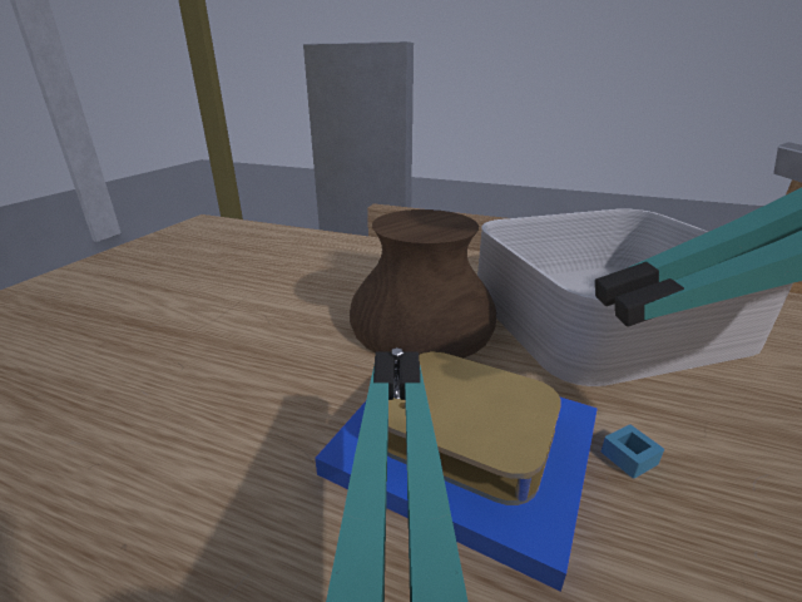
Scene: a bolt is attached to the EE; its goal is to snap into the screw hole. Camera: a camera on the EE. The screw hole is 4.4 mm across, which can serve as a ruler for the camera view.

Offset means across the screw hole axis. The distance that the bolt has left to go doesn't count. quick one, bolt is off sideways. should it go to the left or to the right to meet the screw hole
to the right
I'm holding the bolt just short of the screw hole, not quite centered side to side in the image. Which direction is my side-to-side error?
Leftward.
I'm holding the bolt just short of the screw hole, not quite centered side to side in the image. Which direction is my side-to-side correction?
Rightward.
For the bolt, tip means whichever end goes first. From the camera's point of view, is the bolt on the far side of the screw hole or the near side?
The near side
